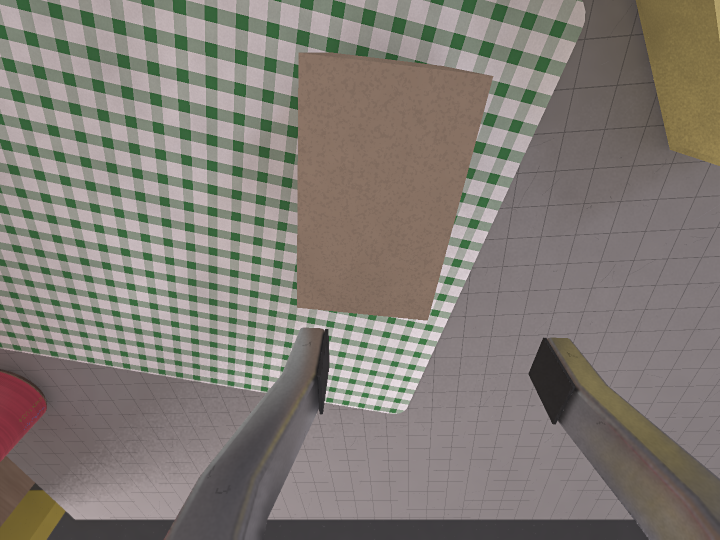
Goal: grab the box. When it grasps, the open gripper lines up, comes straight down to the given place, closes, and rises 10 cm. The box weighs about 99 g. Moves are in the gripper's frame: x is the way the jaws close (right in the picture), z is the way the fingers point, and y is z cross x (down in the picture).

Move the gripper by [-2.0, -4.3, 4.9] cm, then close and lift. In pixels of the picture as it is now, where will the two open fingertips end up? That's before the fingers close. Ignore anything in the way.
[292, 187] and [471, 194]

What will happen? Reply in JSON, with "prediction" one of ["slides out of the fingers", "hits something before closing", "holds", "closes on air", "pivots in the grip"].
{"prediction": "holds"}

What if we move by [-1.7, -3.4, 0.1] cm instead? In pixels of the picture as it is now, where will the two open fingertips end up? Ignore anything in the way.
[272, 264] and [509, 273]

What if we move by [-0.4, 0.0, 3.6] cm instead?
[329, 289] and [495, 296]

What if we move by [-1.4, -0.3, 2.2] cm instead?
[299, 302] and [480, 309]
